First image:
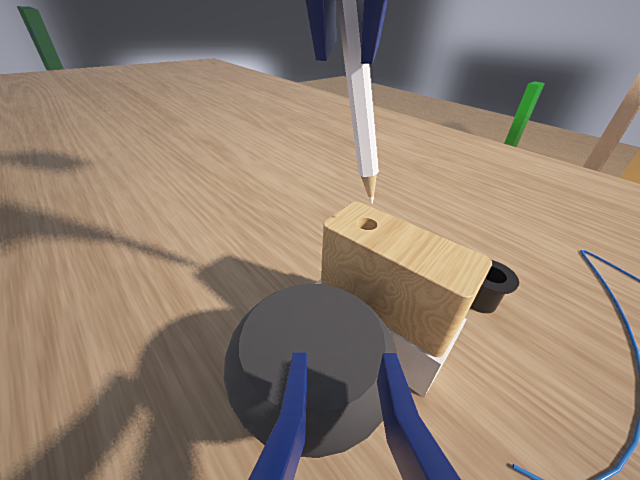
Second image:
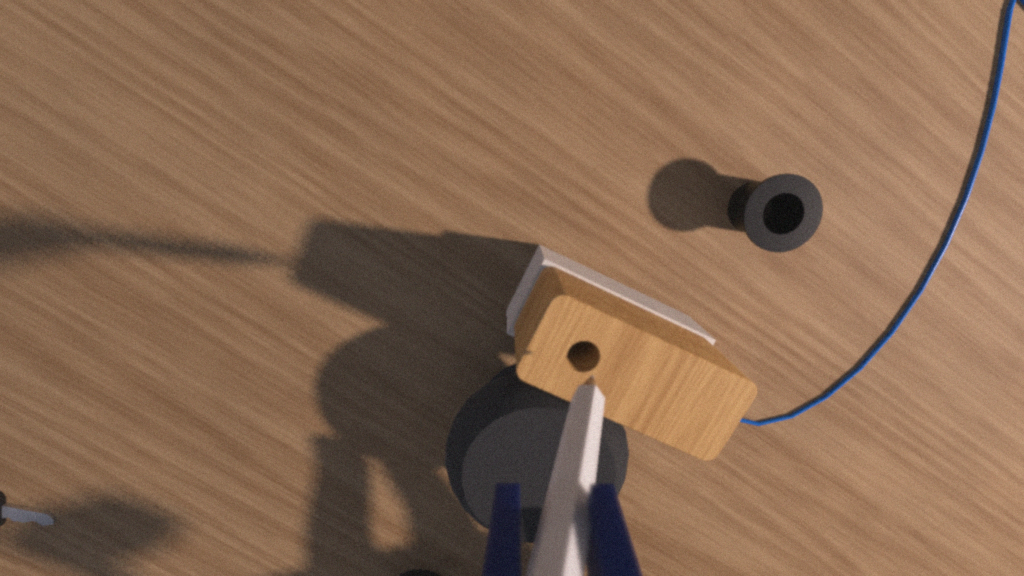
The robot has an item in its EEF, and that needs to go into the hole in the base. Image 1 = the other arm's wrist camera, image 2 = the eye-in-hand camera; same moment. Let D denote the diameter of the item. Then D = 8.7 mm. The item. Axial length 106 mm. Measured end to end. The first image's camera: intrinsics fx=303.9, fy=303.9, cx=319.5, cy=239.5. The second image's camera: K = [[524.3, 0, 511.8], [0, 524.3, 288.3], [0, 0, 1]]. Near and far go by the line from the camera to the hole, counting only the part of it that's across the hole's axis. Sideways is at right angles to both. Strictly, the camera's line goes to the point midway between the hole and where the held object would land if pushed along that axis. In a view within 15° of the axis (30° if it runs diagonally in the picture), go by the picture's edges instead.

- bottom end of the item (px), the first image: [371, 203]
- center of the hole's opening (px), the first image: [366, 223]
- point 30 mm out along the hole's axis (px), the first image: [375, 167]
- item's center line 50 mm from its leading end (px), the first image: [359, 87]
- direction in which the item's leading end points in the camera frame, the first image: [0.19, 0.82, 0.55]
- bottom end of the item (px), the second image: [592, 376]
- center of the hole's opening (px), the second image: [583, 356]
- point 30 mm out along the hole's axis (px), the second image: [600, 400]
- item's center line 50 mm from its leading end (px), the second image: [574, 472]
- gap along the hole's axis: 12.7 mm
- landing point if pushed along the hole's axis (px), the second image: [585, 359]
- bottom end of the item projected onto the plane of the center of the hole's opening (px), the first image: [368, 225]

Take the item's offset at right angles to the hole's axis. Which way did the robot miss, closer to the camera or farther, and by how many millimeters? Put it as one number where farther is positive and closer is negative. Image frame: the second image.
+1.2 mm

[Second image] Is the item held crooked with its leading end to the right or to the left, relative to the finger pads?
right

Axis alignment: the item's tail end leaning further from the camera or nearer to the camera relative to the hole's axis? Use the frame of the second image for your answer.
nearer

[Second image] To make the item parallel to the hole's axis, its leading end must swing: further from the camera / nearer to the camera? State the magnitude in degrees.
nearer, 6 degrees

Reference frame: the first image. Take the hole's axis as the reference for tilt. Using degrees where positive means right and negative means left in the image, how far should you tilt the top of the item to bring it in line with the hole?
13°

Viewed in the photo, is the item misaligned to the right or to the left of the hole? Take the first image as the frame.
Right

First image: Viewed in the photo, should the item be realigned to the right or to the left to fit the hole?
Left
